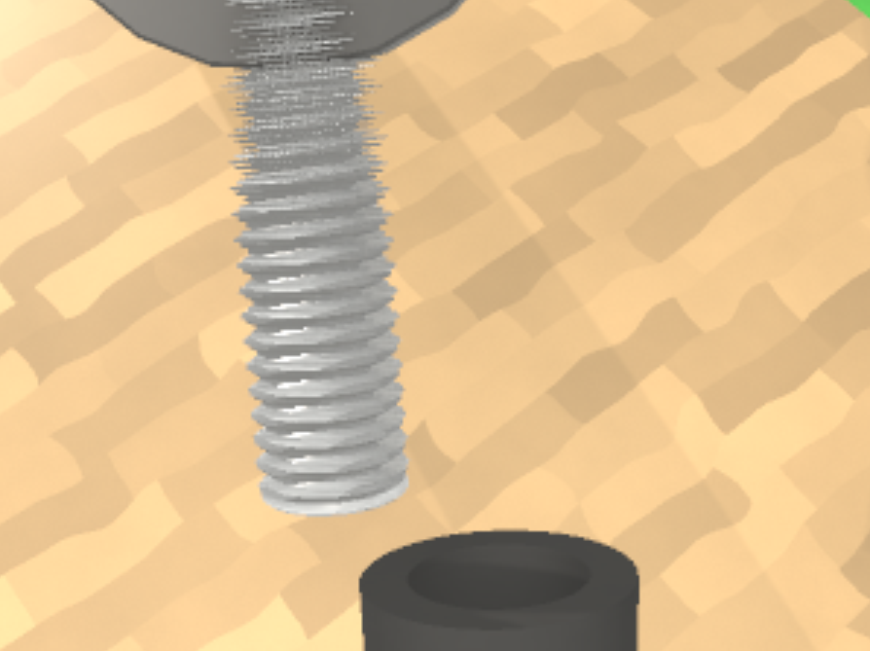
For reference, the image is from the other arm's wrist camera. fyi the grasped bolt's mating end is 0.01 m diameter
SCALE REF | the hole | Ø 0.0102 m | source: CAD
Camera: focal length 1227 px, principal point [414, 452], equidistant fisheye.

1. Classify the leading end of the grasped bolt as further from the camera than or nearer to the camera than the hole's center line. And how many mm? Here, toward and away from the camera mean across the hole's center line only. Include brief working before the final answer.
Leading end at [335, 492], hole at [498, 574]
Gap along the axis ≈ 1.6 mm
Pushed straight in, it lands at [337, 514]
Its miss has a component of 68.2 px further from the camera
Scale that way ≈ 5.39 px/mm
Offset = 68.2 / 5.39 = 12.7 mm
Answer: 12.7 mm further
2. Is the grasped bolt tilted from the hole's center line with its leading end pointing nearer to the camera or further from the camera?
Further
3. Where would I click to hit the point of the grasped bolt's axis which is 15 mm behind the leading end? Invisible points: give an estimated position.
[315, 262]
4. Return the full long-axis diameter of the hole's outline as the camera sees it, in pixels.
183
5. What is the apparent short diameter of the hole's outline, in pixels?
65
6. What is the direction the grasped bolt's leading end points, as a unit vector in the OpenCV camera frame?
[0.06, 0.95, 0.30]
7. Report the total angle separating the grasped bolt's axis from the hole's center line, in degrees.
3
